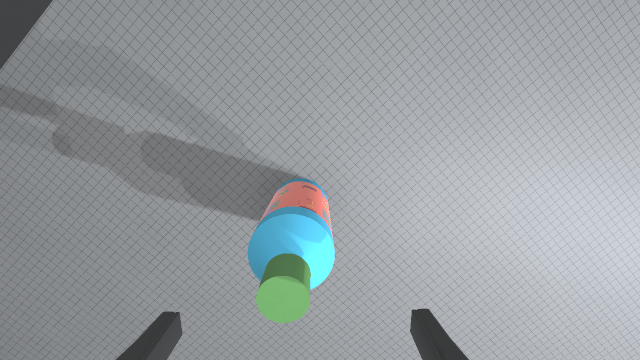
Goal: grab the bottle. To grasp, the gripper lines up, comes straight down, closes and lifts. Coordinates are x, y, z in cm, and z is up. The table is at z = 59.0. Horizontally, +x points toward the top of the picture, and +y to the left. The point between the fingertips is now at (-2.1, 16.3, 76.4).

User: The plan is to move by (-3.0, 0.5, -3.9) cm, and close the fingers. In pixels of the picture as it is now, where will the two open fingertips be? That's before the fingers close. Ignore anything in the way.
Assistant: (209, 318) and (379, 316)

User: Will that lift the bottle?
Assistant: No.
